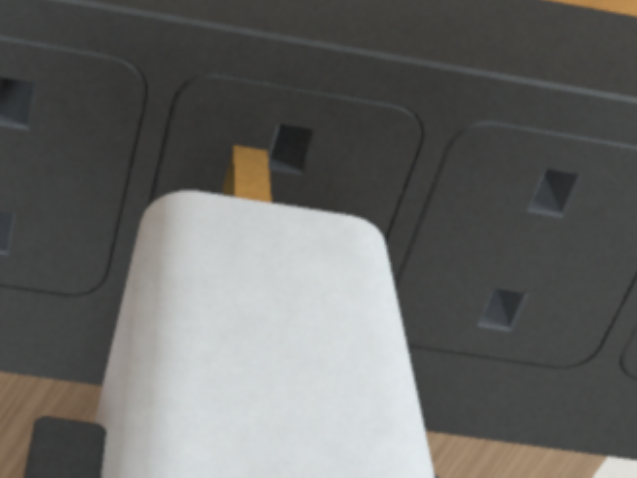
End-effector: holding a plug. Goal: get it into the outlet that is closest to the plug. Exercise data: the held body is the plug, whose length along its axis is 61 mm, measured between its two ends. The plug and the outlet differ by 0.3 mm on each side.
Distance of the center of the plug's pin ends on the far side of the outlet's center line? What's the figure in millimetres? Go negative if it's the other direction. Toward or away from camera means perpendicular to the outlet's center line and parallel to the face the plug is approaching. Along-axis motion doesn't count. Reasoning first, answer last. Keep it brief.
Leading end at (225, 236), outlet at (272, 212)
Gap along the axis ≈ 11.1 mm
Pushed straight in, it lands at (224, 175)
Its miss has a component of 38.7 px closer to the camera
Scale that way ≈ 5.79 px/mm
Offset = 38.7 / 5.79 = 6.7 mm
So: -6.7

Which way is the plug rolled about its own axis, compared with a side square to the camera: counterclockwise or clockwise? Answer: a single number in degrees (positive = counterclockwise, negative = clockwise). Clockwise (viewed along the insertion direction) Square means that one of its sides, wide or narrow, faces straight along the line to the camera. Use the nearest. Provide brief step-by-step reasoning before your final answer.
Across its leading end, its midline runs from (209, 233) to (241, 238)
Square to the camera, that would run from (209, 236) to (241, 235)
So it's rolled about 13° clockwise
So: -13
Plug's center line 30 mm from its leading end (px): (229, 458)
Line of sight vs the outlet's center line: 42°
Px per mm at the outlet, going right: 7.3
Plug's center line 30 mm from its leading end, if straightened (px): (228, 459)
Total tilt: 0°
